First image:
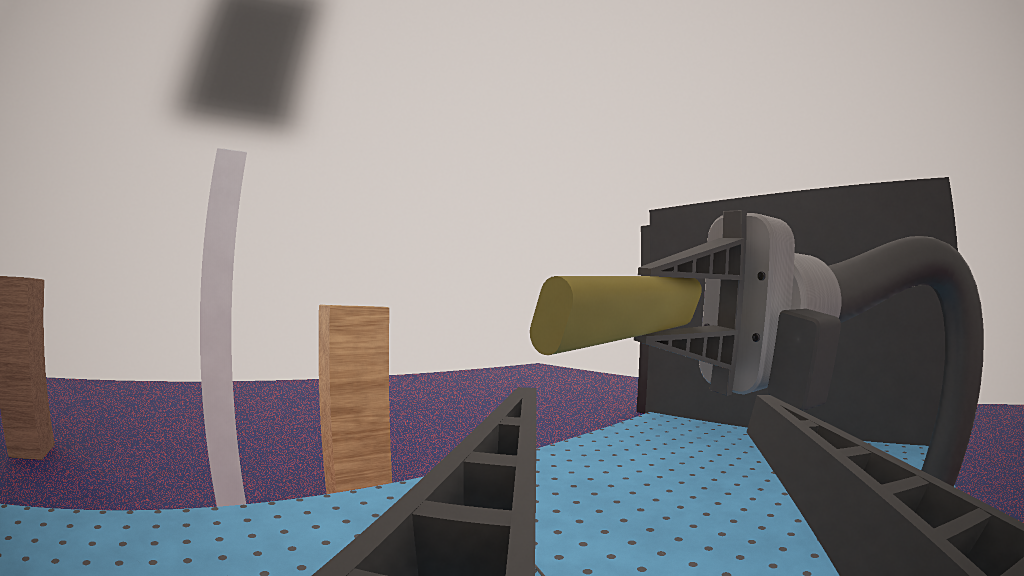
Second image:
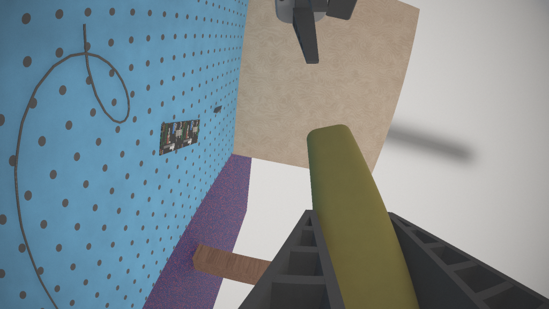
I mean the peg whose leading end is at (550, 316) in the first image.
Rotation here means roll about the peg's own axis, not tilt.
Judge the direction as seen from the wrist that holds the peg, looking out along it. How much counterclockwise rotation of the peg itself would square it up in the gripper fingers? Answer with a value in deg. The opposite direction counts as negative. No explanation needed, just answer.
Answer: -18

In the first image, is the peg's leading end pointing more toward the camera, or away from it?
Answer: Toward

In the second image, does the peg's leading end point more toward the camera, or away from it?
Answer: Away

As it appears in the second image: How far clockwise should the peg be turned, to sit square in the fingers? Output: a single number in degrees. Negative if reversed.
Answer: 18
